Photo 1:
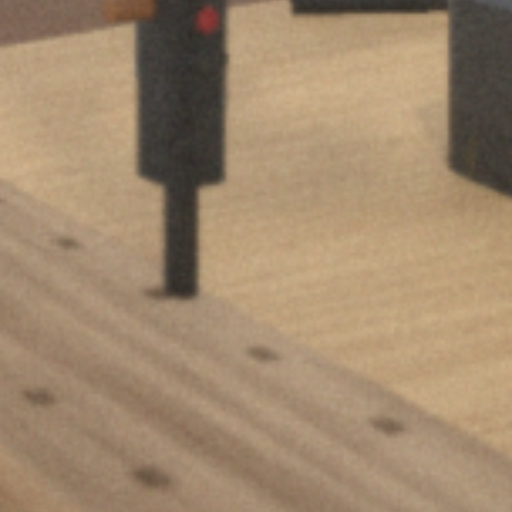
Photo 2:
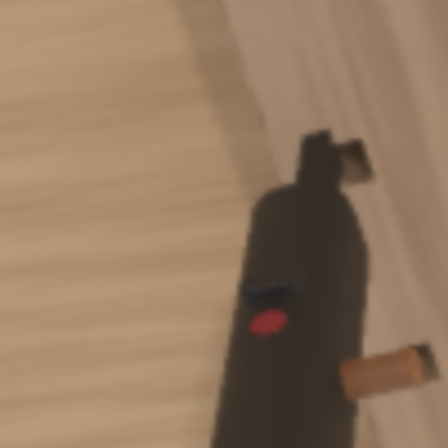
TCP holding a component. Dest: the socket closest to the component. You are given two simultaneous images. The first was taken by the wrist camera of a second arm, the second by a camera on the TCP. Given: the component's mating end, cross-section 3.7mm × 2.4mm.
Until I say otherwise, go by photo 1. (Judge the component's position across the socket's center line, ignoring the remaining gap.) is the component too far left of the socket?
no
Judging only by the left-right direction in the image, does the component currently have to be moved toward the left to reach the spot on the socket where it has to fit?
Yes
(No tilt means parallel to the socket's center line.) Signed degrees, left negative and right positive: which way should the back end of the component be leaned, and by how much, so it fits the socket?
+3°
